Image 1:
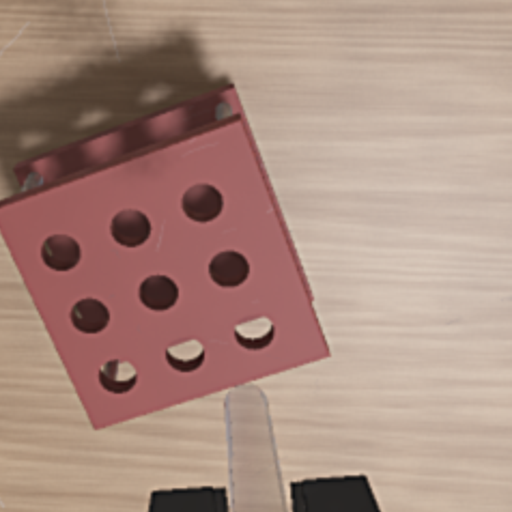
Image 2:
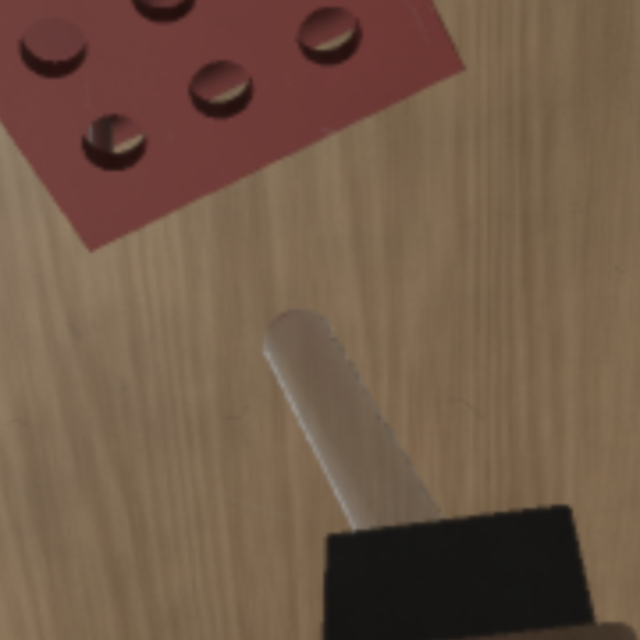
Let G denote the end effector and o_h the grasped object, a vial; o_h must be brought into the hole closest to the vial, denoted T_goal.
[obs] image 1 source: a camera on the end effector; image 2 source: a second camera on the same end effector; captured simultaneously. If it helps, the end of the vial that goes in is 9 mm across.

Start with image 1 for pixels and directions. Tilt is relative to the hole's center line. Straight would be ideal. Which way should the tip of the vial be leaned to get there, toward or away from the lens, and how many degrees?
Toward the lens, 11°

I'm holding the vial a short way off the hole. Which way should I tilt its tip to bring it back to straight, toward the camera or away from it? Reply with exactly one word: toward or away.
toward

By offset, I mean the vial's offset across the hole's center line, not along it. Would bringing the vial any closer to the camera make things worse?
Yes
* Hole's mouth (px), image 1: (229, 269)
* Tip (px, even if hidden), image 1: (245, 402)
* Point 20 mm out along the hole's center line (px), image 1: (232, 302)
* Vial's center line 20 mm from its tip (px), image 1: (251, 447)
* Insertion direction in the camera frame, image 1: [0.05, -0.30, 0.95]
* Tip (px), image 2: (294, 335)
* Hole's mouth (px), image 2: (221, 90)
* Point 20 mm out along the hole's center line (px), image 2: (231, 145)
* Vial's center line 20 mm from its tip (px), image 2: (347, 432)
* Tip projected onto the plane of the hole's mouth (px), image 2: (243, 87)
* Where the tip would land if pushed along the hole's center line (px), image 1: (229, 256)
